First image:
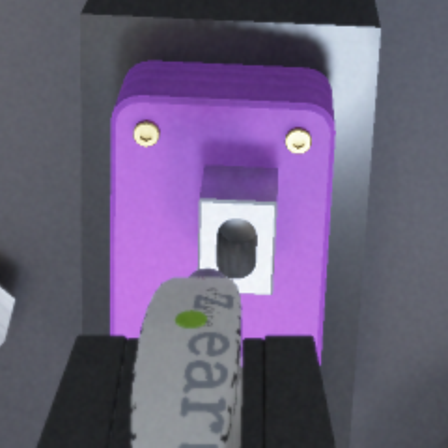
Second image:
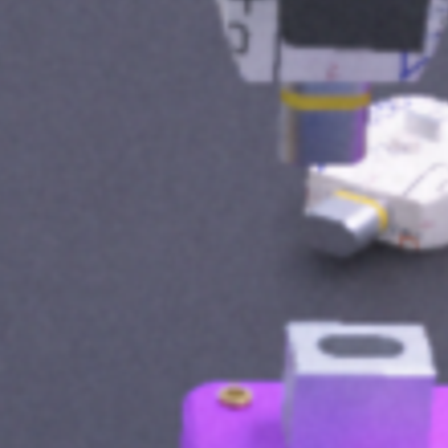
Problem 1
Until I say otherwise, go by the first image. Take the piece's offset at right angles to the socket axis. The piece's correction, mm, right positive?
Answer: 3.1 mm
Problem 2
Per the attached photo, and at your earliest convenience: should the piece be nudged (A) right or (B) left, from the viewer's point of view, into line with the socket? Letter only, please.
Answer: A
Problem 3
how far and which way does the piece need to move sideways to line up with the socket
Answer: 3.1 mm right
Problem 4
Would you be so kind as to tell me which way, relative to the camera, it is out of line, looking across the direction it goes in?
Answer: Toward the camera
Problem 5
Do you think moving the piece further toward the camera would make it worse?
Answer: Yes
